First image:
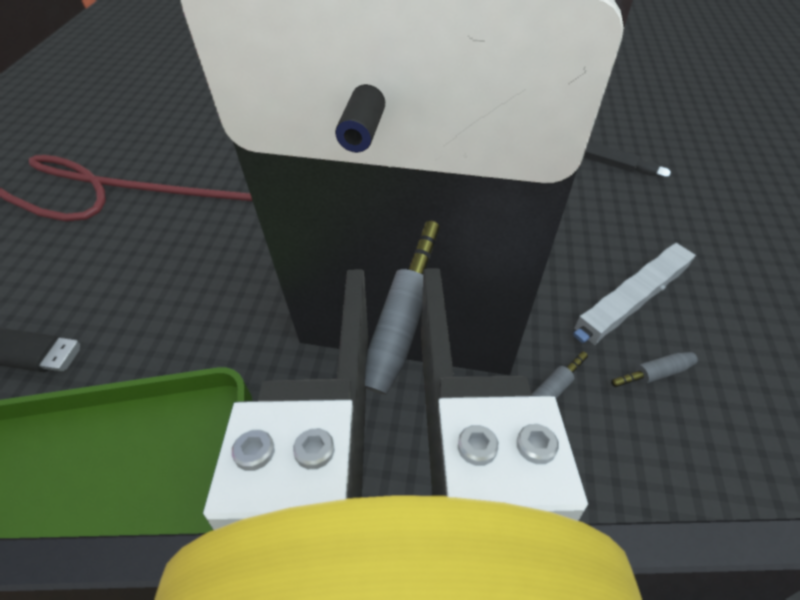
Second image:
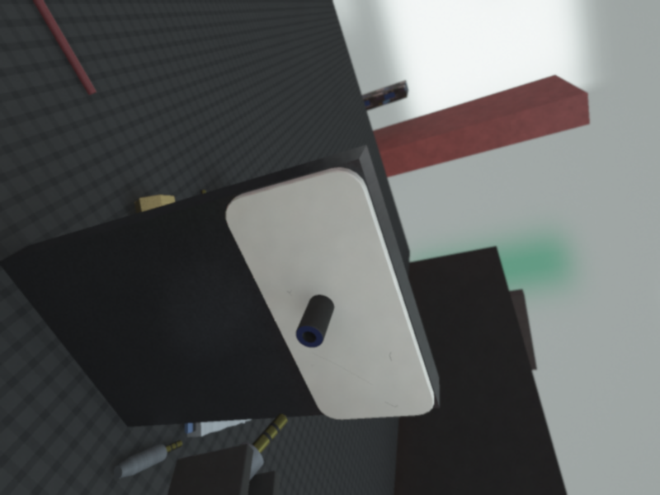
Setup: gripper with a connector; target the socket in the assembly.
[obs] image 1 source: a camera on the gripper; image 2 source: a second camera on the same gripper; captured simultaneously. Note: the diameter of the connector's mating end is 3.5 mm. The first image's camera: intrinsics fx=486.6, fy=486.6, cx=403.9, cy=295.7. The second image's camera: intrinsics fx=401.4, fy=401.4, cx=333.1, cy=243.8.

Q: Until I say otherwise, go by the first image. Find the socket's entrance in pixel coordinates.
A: [353, 137]
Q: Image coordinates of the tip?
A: [433, 223]
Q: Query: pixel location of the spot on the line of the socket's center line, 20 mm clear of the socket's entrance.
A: [327, 195]
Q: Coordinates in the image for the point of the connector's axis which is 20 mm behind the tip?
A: [405, 303]
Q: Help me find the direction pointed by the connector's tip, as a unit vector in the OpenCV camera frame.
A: [0.32, -0.89, 0.32]
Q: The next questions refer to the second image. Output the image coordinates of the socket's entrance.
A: [309, 337]
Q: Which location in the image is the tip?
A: [283, 417]
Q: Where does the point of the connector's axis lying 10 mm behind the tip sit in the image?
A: [261, 442]
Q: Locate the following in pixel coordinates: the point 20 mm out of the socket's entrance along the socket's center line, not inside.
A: [288, 391]
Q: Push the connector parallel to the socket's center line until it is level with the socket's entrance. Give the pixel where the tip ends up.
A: [294, 389]
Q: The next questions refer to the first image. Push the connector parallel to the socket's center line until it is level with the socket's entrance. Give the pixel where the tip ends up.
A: [439, 193]
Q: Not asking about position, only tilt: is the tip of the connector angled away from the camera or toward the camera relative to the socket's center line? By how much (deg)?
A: 19 deg toward
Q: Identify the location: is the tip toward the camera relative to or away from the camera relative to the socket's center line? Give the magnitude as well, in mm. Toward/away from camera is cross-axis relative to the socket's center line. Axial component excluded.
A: 7.5 mm away
